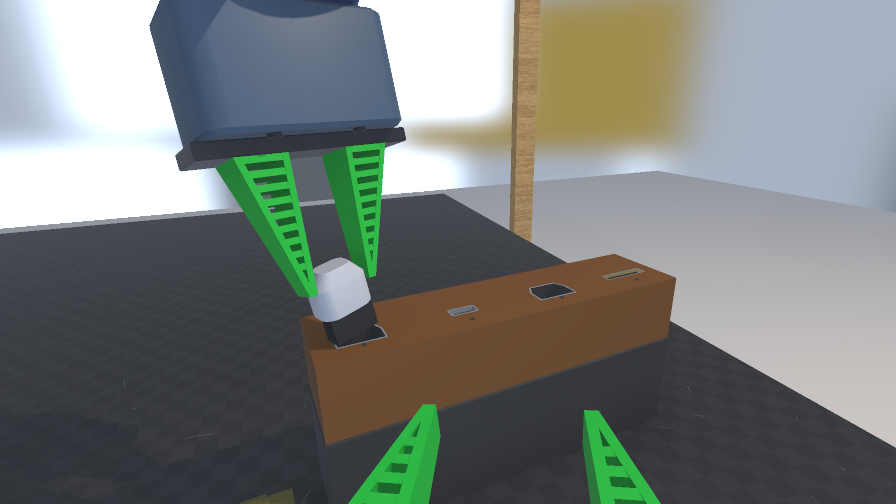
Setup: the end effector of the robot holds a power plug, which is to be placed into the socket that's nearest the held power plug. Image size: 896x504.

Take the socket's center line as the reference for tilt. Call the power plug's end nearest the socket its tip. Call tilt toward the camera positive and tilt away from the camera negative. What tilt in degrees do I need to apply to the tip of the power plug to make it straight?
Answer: +3°

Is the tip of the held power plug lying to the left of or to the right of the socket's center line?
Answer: left

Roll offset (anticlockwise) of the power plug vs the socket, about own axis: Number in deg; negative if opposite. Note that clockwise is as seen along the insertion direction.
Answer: +20

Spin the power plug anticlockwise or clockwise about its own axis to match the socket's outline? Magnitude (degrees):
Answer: clockwise, 20 degrees

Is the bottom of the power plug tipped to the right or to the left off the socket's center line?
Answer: right

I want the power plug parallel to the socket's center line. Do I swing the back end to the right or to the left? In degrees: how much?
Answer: right, 9 degrees

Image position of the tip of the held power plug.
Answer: (350, 329)

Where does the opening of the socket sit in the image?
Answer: (358, 334)

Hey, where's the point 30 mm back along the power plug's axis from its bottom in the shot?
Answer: (331, 267)

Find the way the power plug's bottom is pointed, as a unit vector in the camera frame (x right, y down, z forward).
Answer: [0.17, 0.90, 0.40]

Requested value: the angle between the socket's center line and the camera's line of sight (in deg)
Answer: 62 degrees

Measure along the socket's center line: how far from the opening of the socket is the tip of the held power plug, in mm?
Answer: 2.3 mm

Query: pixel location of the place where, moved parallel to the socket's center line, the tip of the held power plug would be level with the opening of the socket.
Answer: (350, 334)

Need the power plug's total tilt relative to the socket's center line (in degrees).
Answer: 10 degrees
